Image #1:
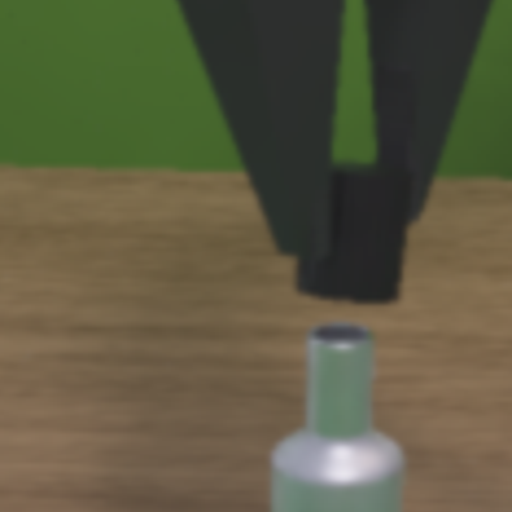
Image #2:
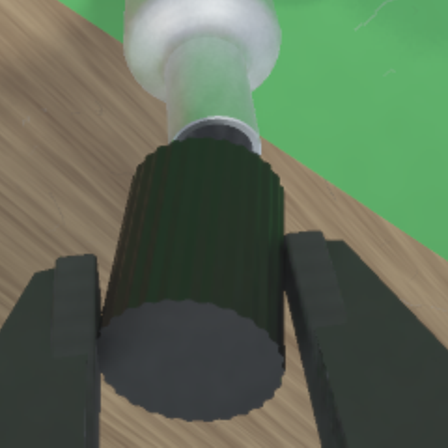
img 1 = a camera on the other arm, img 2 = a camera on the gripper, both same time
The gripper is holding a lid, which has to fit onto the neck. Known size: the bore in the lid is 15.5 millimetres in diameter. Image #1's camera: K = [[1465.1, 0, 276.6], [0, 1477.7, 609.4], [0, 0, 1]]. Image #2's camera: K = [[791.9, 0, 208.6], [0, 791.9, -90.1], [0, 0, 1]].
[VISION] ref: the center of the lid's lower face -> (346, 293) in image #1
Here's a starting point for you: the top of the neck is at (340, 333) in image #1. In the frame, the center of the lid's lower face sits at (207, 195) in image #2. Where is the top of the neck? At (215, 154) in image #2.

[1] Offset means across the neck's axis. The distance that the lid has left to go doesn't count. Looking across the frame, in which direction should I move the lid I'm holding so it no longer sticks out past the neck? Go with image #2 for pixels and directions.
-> To the right.
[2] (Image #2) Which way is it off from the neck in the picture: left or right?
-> Left
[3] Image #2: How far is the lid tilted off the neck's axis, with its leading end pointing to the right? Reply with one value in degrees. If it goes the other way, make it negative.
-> 9.1
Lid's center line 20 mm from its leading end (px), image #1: (358, 188)
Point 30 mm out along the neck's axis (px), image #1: (343, 179)
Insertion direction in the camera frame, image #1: [0.00, 0.87, 0.50]
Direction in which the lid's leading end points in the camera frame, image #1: [-0.09, 0.92, 0.38]
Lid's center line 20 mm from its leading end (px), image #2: (192, 331)
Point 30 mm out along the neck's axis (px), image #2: (237, 346)
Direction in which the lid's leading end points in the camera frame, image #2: [0.08, -0.45, 0.89]
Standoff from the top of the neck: 8 mm
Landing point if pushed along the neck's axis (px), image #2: (203, 155)
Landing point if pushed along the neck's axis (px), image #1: (345, 331)
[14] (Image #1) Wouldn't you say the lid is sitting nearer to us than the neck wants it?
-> No
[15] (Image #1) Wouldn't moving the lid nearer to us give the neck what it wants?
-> Yes
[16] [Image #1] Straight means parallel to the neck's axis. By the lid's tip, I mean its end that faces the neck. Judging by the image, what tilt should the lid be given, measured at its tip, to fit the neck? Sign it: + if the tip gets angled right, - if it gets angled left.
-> 5.0°
